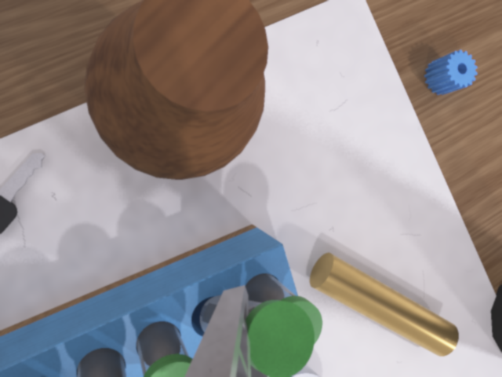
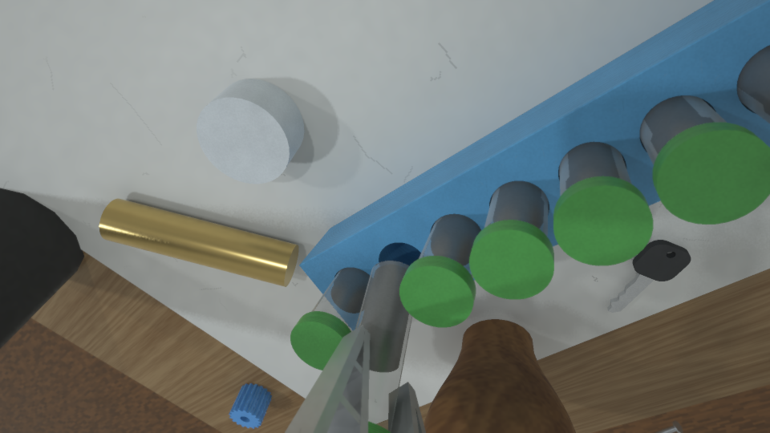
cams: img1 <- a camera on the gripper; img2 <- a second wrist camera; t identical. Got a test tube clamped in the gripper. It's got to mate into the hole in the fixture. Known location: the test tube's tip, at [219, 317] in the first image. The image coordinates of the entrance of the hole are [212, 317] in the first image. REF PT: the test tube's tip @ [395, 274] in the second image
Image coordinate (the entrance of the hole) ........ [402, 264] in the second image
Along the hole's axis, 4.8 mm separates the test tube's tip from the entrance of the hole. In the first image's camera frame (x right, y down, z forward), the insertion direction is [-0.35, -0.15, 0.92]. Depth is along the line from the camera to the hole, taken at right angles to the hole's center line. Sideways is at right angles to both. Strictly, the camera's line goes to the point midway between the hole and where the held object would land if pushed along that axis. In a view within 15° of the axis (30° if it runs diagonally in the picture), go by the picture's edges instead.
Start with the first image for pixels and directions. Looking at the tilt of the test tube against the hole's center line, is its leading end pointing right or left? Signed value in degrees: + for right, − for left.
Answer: -1
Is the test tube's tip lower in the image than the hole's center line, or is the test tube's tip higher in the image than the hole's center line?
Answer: Higher
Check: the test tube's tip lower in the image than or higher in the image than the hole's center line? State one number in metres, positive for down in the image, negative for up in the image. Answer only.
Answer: -0.0019
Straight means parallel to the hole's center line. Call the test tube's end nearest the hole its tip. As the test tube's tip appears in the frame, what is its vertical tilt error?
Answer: Tip tilted down
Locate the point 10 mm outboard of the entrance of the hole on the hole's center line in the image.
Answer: [218, 326]
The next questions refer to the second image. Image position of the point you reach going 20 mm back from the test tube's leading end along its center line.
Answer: [386, 314]
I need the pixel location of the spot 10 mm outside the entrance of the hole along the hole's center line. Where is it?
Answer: [396, 277]
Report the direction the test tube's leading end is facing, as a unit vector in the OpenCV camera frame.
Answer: [0.20, -0.71, 0.68]
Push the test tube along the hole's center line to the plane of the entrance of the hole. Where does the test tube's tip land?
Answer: [398, 268]
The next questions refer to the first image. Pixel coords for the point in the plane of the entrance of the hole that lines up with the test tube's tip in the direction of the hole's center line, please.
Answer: [217, 312]
